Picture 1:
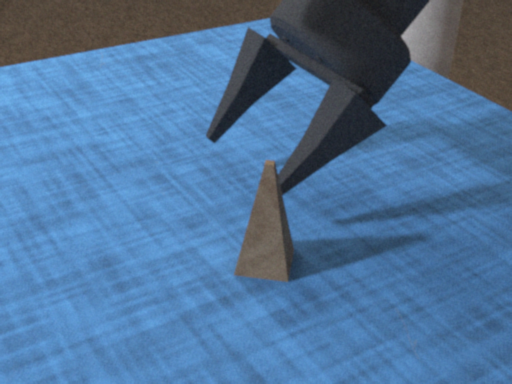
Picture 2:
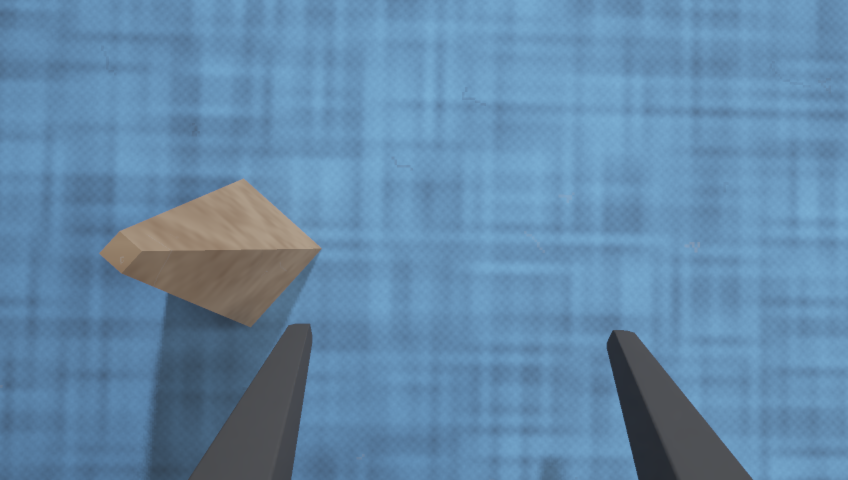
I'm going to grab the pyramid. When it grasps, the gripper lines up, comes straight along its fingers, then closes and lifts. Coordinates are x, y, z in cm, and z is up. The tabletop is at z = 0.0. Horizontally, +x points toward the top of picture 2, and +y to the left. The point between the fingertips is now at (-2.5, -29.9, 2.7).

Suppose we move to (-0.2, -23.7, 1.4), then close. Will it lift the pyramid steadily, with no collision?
Yes
